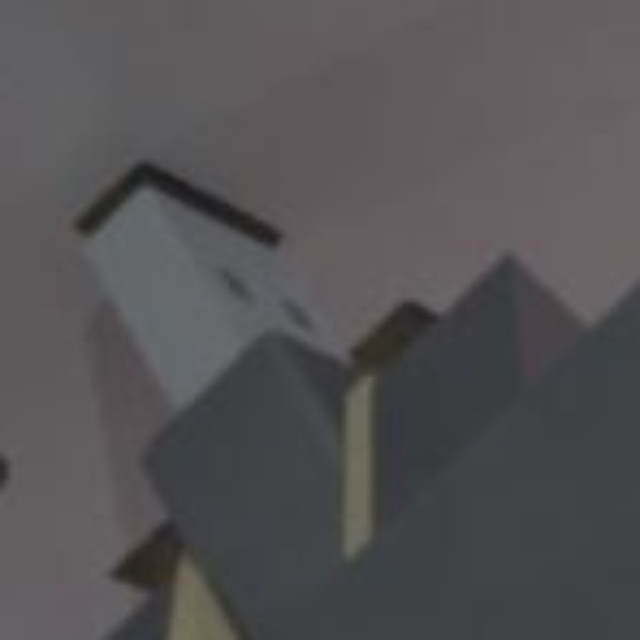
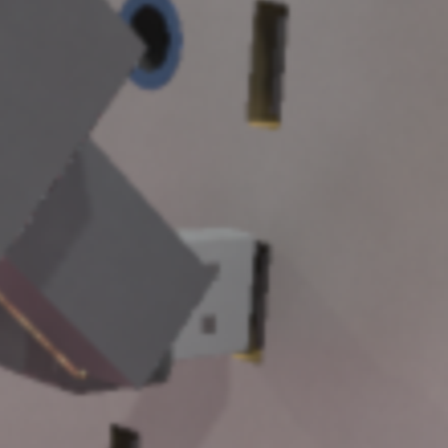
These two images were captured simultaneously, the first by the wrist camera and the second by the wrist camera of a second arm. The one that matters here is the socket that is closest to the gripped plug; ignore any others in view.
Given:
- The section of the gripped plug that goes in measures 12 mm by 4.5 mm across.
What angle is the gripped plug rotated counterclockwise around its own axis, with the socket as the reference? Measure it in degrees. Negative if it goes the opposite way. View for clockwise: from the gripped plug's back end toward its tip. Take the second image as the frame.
0
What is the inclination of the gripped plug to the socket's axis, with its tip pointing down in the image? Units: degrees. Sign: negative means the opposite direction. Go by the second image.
-1
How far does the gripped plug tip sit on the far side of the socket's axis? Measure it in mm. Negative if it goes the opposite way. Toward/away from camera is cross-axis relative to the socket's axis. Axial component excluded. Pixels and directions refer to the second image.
-0.4
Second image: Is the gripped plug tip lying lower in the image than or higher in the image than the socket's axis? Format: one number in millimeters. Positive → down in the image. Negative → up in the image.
-1.2
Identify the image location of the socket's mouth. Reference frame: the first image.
(182, 231)
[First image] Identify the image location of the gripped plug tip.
(183, 250)
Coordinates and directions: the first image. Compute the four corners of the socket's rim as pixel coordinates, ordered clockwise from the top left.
(68, 227), (142, 157), (289, 235), (219, 300)
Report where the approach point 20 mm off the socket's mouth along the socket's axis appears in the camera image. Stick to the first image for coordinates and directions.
(358, 541)
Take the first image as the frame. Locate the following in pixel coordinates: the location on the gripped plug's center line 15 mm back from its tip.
(322, 476)
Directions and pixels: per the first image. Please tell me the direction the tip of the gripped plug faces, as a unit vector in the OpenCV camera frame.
[-0.47, -0.59, 0.66]
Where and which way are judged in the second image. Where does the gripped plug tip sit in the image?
(237, 289)
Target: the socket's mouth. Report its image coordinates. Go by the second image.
(250, 300)
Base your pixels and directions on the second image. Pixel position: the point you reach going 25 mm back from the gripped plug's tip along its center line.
(41, 309)
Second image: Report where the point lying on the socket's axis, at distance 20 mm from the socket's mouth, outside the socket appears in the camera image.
(94, 314)
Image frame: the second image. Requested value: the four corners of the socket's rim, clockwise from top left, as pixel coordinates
(237, 234), (271, 244), (262, 366), (229, 355)
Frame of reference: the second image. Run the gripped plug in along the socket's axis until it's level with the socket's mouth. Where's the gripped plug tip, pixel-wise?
(251, 288)
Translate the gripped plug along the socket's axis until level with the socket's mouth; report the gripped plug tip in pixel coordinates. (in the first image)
(168, 222)
